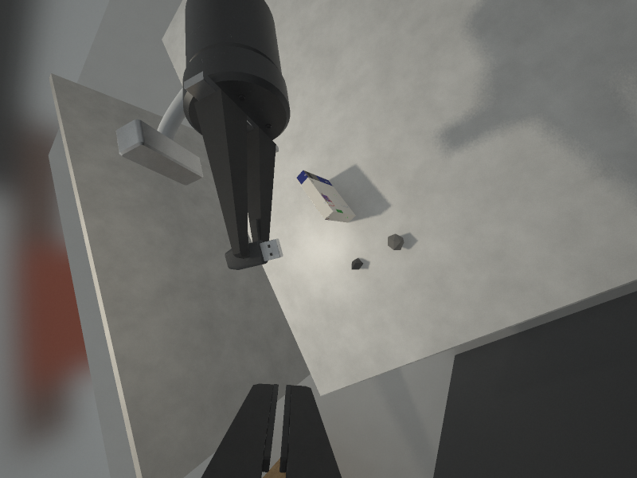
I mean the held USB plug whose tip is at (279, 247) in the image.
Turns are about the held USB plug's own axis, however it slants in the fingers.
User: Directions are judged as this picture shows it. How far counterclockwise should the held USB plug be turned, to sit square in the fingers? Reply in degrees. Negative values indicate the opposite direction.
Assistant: -17.7
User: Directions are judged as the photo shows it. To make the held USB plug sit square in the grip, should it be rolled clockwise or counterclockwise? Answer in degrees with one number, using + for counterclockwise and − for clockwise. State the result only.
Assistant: -17.7
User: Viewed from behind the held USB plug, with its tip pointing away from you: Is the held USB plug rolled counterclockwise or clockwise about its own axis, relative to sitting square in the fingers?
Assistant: clockwise
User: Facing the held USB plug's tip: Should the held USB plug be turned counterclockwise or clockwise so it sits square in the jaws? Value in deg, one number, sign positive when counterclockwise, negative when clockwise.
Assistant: -17.7
